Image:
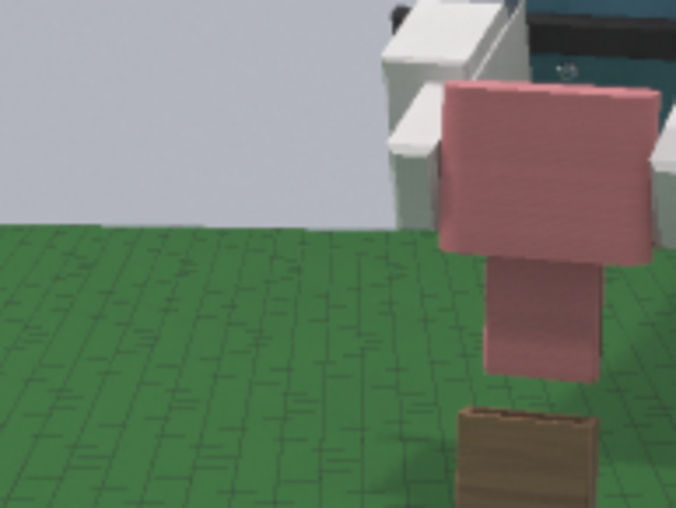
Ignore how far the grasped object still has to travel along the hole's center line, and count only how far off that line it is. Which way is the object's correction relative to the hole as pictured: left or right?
Left

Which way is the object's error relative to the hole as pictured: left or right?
Right

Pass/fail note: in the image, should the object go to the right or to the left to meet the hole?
To the left
